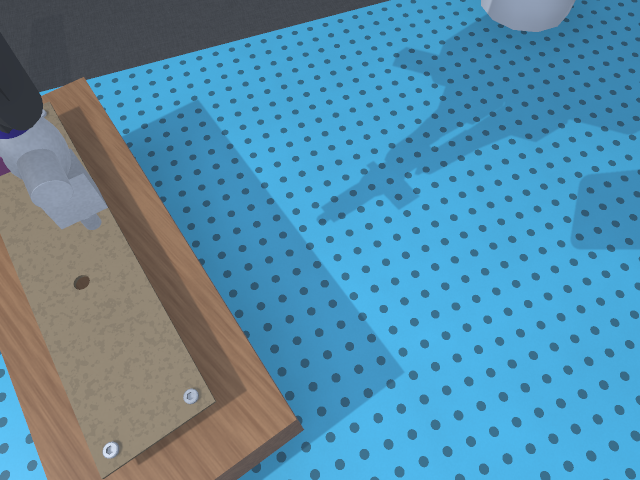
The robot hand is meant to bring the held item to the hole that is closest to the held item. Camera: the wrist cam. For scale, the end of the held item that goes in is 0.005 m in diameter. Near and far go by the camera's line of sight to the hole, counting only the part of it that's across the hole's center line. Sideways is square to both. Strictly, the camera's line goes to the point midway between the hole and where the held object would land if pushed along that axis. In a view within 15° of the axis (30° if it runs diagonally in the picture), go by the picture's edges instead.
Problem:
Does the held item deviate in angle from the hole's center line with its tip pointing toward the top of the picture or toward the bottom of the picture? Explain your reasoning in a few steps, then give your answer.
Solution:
Tip at (93, 223)
30 mm back along its center line: (43, 161)
If it were straight, that would be at (37, 167)
The difference has a component of 7.8 px toward the top of the picture
At about 4.14 px/mm, that's 7.8 / 4.14 = 1.9 mm
Its back end leans asin(1.9 / 30) = 4° that way, so its tip points toward the bottom of the picture
Answer: Down
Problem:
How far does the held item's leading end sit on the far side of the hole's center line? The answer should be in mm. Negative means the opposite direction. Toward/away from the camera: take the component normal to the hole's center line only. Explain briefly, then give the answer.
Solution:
Tip at (93, 223), hole at (81, 282)
Gap along the axis ≈ 24.9 mm
Pushed straight in, it lands at (125, 256)
Its miss has a component of 11.5 px to the near side
Scale that way ≈ 2.4 px/mm
Offset = 11.5 / 2.4 = 4.8 mm
Answer: -4.8
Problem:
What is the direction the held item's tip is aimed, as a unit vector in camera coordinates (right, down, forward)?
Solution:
[-0.01, 0.50, 0.87]
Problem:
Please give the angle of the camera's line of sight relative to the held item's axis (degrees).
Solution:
40 degrees
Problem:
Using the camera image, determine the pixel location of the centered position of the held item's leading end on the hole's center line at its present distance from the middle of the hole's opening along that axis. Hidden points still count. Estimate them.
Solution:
(41, 252)
